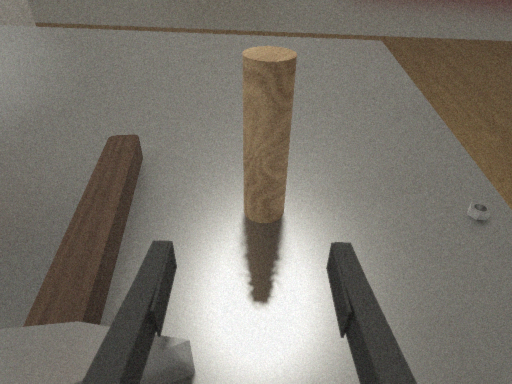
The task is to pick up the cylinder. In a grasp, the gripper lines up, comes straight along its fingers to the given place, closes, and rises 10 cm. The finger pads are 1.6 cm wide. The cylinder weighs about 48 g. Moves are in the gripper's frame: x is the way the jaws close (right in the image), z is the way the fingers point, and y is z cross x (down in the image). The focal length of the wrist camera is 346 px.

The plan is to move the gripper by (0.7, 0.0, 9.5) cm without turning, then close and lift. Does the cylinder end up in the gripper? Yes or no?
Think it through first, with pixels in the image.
Open fingertips: (213, 144) and (313, 145)
Their height above the table: 5.6 cm
Way in: clear.
The fingers overlap it by 1.3 cm from their tips.
Width at the pads: 2.9 cm
Once gripped, the pads press on it about 10° from head-on.
Weight: about 48 g
Center of mass: (266, 143)
The pads can hold that.
Answer: Yes

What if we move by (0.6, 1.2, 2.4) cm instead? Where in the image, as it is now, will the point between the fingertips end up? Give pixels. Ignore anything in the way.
(264, 235)

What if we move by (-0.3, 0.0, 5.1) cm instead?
(247, 184)

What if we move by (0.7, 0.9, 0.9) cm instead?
(267, 254)

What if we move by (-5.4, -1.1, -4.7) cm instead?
(65, 345)

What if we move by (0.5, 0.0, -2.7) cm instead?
(264, 310)

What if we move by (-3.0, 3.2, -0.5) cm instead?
(187, 309)

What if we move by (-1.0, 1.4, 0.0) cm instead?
(229, 275)
